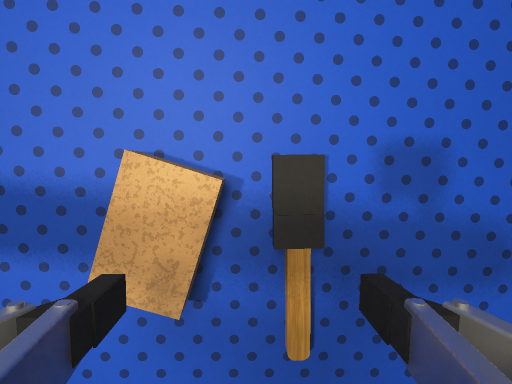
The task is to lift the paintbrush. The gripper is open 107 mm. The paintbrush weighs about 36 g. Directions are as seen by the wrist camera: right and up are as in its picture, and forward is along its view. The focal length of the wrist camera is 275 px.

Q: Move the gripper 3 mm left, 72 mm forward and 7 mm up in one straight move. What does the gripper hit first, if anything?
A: The sponge
